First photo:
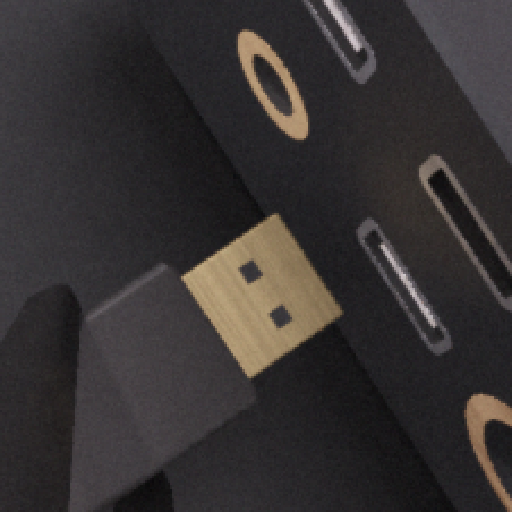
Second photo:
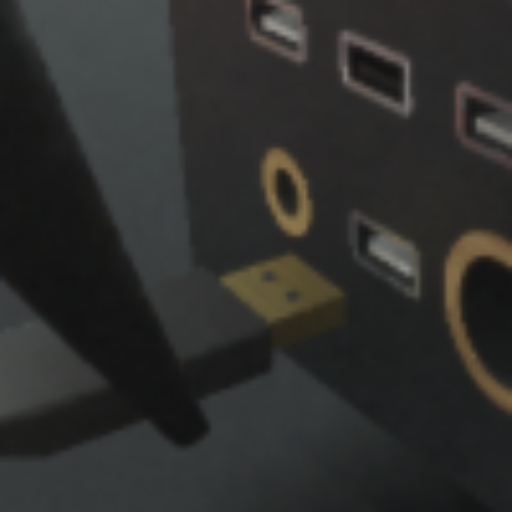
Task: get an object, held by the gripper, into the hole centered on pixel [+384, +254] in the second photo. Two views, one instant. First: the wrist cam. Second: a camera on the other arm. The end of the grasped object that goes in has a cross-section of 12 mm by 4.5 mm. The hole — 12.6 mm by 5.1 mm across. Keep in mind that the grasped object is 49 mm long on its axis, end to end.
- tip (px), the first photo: (305, 265)
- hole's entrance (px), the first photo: (403, 287)
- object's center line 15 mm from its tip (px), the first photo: (184, 348)
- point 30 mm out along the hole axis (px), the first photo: (145, 451)
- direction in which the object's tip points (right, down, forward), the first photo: [0.80, -0.56, 0.21]
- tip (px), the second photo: (319, 288)
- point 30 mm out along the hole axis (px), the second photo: (165, 326)
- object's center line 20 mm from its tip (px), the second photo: (181, 337)
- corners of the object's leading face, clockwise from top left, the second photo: (292, 252), (346, 293), (347, 324), (293, 282)
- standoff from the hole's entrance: 5.3 mm
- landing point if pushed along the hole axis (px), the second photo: (354, 276)
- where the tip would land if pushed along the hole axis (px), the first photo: (349, 238)
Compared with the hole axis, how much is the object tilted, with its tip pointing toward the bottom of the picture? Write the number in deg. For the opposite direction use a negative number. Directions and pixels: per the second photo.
-1
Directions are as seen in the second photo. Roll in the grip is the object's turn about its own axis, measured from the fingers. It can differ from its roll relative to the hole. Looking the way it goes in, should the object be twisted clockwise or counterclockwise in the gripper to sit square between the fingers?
It should be twisted clockwise in the gripper.
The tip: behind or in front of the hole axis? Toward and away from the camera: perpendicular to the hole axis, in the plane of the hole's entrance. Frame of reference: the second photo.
behind
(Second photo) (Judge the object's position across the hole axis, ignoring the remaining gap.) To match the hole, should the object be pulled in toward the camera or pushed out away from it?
Pulled in
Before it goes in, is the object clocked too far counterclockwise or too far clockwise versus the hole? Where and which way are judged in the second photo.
clockwise
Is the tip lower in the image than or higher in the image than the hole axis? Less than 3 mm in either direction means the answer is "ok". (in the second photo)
ok
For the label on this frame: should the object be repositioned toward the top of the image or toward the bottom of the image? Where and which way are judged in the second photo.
Top
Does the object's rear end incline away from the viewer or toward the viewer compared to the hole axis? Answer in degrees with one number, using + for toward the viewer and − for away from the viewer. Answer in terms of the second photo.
2
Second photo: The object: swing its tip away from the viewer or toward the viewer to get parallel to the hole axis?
toward
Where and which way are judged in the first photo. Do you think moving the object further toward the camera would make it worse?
No
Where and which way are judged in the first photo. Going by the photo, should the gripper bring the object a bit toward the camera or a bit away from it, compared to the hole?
A bit toward the camera, 6.2 mm.
